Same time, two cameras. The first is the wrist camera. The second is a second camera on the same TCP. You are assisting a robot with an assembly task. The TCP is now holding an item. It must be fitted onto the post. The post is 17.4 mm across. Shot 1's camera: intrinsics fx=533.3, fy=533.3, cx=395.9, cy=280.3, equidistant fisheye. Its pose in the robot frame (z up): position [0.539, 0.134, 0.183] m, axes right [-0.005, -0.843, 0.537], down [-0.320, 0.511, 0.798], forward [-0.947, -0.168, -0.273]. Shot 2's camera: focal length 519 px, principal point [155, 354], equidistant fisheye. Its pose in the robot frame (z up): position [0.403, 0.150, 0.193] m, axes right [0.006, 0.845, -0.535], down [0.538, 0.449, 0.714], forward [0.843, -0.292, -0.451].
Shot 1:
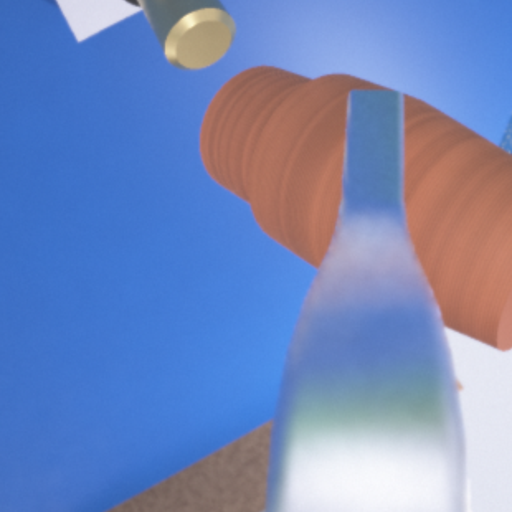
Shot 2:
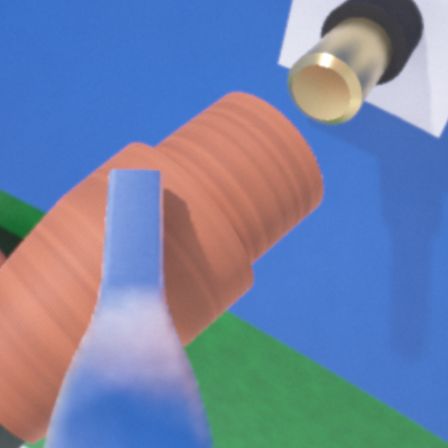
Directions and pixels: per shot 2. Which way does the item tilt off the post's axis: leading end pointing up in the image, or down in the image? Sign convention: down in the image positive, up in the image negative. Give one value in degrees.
-17
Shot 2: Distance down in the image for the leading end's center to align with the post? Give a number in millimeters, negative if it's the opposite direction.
-0.1
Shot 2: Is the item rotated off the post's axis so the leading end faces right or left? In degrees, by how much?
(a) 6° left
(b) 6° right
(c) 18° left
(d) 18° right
d
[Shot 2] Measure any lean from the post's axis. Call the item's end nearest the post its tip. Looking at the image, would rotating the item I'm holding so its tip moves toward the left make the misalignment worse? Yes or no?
No
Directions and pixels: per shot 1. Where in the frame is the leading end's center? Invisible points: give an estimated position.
[255, 129]
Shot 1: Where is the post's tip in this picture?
[203, 45]
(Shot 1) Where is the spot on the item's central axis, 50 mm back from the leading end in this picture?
[468, 236]
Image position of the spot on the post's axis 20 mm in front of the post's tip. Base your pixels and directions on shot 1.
[236, 99]
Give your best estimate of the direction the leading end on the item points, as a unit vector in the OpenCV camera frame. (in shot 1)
[-0.75, -0.46, 0.47]
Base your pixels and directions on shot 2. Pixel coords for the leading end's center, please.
[269, 152]
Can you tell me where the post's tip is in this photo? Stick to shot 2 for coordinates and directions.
[321, 92]
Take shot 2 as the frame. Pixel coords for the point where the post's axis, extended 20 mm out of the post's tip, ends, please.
[288, 130]
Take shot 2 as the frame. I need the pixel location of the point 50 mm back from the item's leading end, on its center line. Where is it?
[47, 338]
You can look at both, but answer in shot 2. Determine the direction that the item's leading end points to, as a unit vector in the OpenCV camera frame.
[0.75, -0.66, 0.07]
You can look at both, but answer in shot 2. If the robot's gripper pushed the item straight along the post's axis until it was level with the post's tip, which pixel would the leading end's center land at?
[321, 93]
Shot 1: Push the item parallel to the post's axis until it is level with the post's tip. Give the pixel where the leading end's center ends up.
[203, 44]
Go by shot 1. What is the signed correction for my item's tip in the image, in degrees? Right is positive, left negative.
20°
